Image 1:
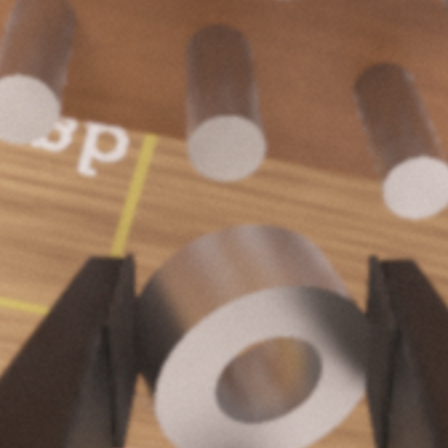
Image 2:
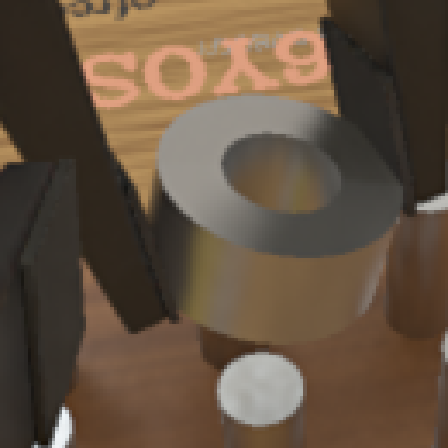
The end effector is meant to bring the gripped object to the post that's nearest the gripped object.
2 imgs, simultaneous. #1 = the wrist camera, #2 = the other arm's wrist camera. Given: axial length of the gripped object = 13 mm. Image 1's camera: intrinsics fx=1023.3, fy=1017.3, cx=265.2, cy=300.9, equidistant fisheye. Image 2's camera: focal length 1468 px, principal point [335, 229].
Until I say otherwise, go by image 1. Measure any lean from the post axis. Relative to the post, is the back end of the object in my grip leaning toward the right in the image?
Yes
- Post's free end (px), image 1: [226, 149]
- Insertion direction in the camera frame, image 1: [-0.08, -0.65, 0.76]
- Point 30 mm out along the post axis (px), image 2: [250, 244]
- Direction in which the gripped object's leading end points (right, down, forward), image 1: [-0.33, -0.58, 0.74]
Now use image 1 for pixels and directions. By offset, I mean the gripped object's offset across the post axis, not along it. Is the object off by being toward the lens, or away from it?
Away from the lens, 4.1 mm.
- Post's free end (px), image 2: [260, 388]
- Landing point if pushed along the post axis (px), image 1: [222, 173]
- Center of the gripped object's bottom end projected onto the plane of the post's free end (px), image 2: [269, 414]
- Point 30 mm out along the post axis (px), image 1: [238, 277]
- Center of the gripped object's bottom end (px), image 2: [260, 259]
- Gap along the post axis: 0.0323 m
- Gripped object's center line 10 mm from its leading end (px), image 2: [276, 192]
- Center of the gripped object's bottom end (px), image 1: [234, 315]
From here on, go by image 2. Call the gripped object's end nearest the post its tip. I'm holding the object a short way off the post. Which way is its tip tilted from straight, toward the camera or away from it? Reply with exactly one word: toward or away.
toward
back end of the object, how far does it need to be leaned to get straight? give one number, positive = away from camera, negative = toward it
-8°
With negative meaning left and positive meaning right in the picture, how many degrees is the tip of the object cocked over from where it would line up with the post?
-13°
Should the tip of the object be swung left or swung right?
It should be swung right.
